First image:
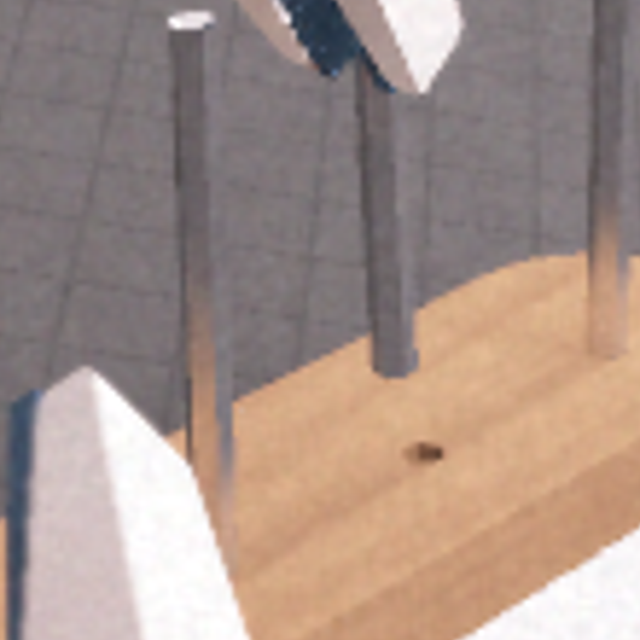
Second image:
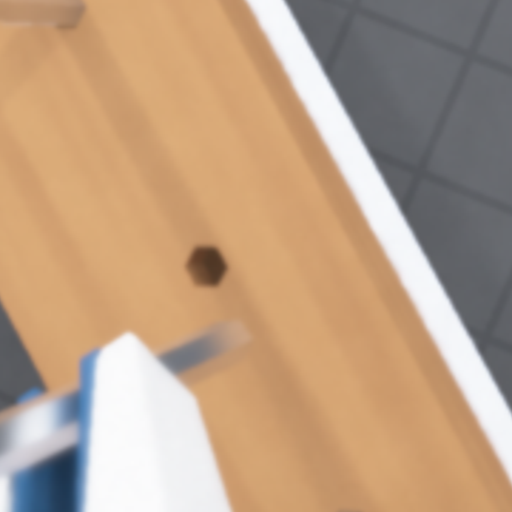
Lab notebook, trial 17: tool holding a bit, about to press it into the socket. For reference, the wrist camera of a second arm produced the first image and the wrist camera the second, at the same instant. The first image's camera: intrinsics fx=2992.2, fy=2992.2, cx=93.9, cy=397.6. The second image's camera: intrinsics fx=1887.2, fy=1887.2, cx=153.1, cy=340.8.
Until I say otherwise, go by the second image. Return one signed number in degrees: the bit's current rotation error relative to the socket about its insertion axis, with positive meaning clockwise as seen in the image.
-7
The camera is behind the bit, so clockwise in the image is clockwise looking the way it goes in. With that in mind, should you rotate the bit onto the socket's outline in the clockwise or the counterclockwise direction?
Rotate it in the clockwise direction.
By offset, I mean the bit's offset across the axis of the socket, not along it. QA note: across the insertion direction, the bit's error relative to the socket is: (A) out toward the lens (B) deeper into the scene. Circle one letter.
A
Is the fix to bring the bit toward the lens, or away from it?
Away from the lens, 3.5 mm.
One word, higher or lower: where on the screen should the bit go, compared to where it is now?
higher
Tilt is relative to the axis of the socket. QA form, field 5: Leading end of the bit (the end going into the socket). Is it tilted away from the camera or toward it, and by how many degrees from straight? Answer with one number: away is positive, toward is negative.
-3°
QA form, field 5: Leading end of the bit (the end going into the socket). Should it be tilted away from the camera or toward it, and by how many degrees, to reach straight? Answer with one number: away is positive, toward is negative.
3°
